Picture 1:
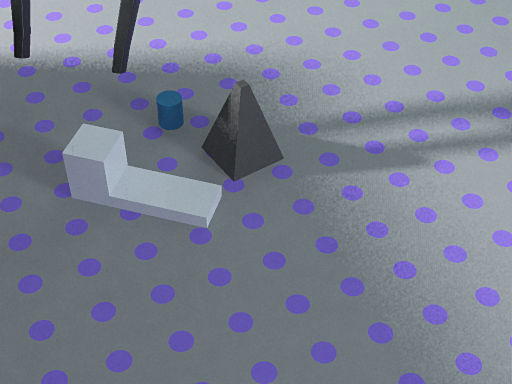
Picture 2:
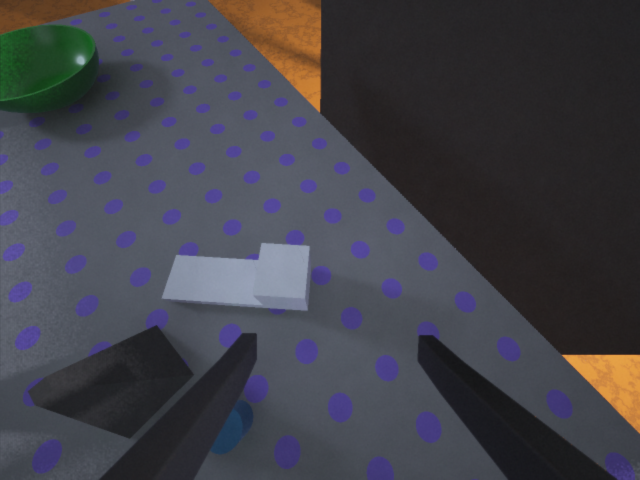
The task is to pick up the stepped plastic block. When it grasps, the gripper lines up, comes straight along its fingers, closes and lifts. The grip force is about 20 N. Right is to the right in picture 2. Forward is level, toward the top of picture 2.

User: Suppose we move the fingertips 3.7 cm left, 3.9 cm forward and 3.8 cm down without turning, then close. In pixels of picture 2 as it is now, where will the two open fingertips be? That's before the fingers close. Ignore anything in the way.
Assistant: (223, 288) and (337, 290)

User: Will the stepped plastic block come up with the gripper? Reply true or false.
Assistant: true

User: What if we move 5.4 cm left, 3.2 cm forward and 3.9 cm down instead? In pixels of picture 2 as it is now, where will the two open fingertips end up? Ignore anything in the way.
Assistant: (196, 298) and (312, 299)

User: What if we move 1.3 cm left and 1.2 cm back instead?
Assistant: (228, 373) and (396, 375)

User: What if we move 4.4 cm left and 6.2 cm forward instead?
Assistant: (195, 235) and (328, 237)

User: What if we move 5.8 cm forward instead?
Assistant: (267, 242) and (401, 244)
